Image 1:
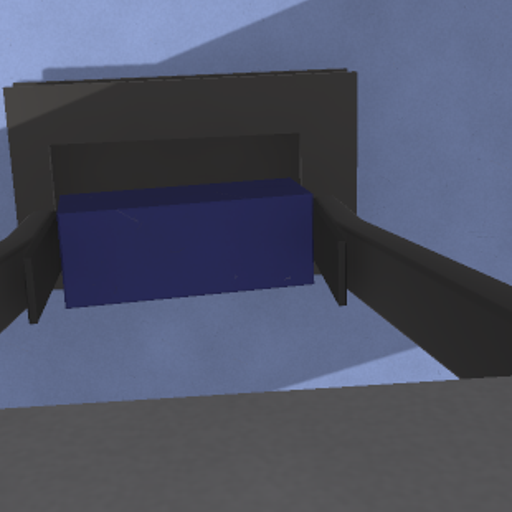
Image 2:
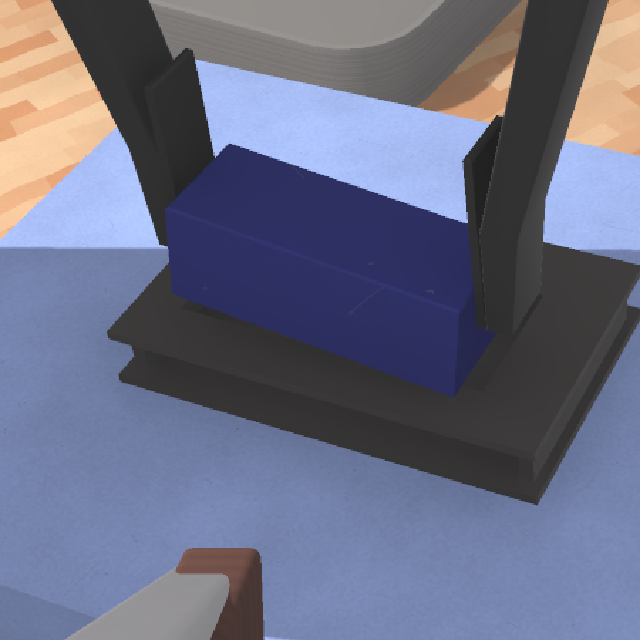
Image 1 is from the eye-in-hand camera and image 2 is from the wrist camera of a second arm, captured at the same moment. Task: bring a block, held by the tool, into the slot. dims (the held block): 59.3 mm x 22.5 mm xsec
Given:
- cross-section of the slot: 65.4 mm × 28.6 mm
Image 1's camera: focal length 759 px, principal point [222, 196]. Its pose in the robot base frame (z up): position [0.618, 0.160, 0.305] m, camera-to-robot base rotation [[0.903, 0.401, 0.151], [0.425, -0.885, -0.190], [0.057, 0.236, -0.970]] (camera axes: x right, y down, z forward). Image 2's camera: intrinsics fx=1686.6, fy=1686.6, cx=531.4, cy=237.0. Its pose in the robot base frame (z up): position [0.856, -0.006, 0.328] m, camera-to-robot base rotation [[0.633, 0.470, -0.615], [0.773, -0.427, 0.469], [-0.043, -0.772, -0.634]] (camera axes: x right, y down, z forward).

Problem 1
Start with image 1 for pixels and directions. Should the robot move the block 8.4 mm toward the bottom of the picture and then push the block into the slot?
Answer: Not yet. That move goes the wrong way. Tilt the block's tail end 7° left, pivoting on its leading end. Shift the block 8.4 mm toward the top of the picture. Then guide it straight in.
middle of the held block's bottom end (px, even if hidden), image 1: [179, 228]
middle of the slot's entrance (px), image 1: [178, 192]
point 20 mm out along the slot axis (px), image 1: [178, 211]
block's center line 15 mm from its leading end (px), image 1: [187, 243]
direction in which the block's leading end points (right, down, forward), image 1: [-0.17, -0.21, 0.96]
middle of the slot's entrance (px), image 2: [361, 301]
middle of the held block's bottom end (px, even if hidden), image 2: [338, 309]
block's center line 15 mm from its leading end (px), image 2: [338, 250]
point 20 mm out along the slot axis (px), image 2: [350, 222]
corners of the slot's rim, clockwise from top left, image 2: [254, 222], [543, 295], [482, 391], [180, 308]
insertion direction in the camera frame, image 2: [0.04, 0.77, 0.63]
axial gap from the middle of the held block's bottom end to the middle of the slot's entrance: 5.0 mm
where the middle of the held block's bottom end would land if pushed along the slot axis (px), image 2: [341, 328]
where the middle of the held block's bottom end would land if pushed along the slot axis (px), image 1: [179, 222]

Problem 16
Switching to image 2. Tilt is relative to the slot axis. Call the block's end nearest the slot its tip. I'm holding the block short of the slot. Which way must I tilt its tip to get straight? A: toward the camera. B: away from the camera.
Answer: A

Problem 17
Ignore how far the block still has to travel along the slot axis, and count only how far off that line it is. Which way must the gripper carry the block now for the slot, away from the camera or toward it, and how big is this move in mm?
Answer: Away from the camera, 6.9 mm.
